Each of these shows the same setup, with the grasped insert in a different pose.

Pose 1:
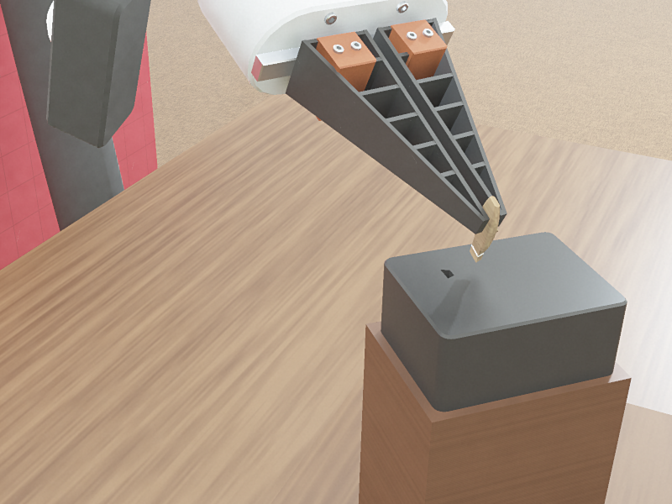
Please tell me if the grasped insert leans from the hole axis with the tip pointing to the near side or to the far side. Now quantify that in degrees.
15° to the far side

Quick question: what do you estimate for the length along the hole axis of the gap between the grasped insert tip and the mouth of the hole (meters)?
0.005

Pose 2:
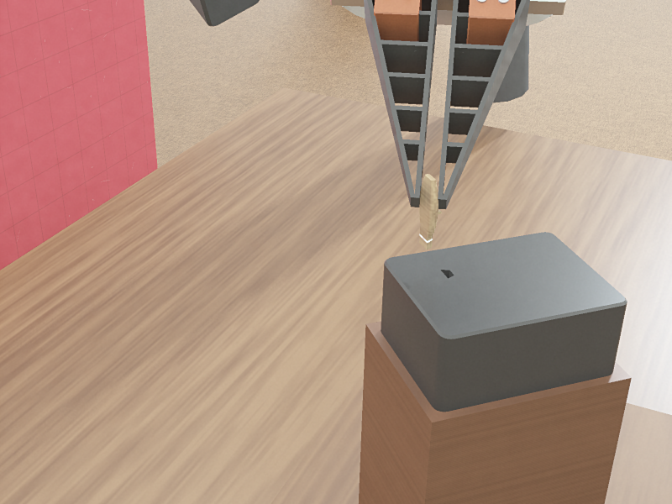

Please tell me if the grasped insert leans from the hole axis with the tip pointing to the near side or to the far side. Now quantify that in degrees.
0°

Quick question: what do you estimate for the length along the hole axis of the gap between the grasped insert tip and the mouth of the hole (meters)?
0.008

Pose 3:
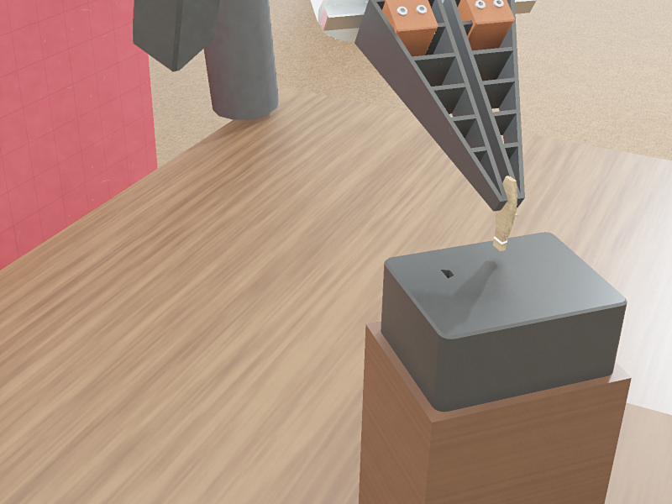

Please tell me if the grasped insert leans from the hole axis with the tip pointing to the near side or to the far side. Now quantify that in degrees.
6° to the near side

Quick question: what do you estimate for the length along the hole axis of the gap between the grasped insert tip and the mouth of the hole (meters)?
0.003

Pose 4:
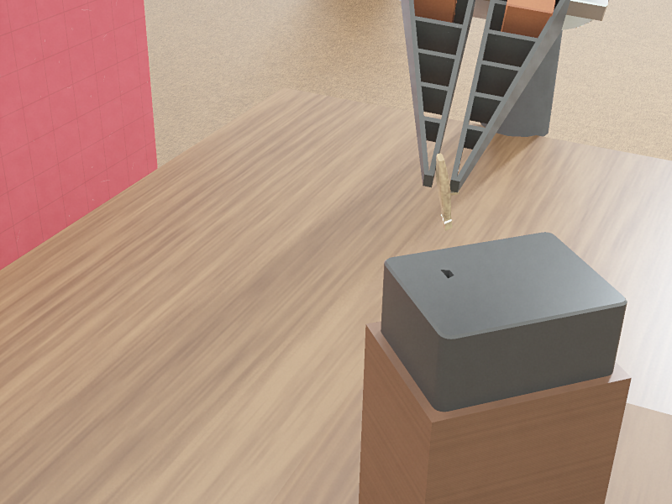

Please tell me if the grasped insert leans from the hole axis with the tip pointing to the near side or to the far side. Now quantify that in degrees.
5° to the far side

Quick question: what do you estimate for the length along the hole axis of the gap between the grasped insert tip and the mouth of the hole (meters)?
0.020

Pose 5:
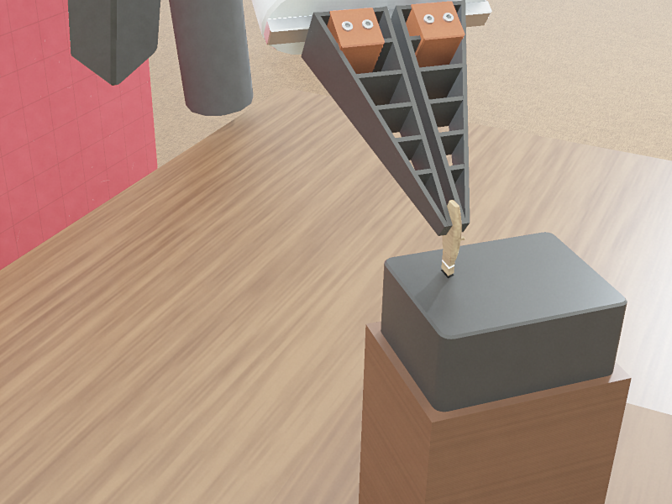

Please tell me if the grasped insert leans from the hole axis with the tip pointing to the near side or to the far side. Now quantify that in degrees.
0°

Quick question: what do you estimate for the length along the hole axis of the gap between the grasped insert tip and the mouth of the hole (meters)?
0.001

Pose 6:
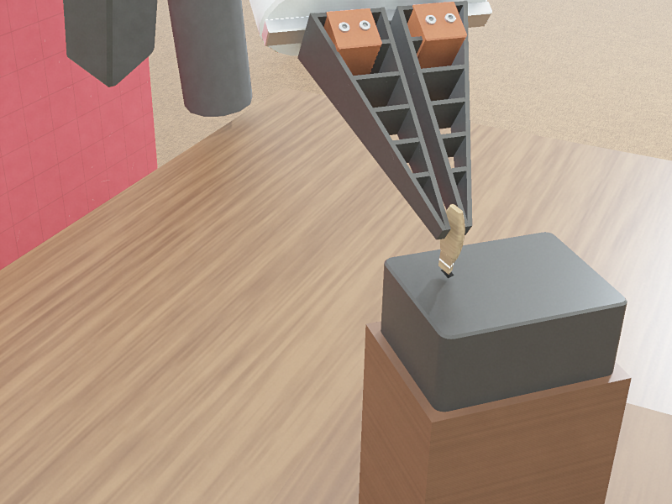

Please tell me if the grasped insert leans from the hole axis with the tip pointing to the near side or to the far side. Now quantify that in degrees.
10° to the far side

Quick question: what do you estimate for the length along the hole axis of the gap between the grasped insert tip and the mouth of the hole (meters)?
0.002

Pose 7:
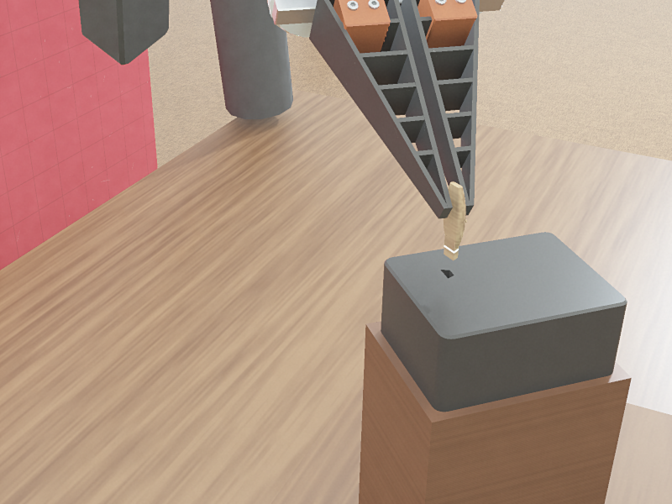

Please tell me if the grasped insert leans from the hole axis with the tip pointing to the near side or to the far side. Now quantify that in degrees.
2° to the near side

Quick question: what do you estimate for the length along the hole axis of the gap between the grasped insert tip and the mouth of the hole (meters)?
0.010

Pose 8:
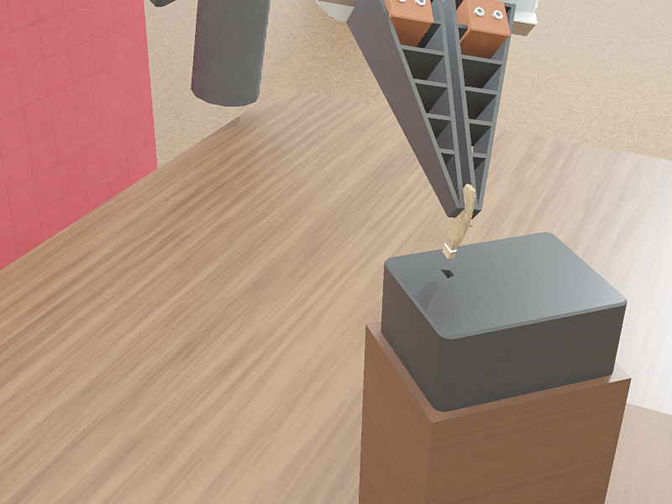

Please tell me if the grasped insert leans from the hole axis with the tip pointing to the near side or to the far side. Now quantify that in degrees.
5° to the near side

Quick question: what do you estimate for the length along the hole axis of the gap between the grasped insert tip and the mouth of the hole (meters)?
0.006
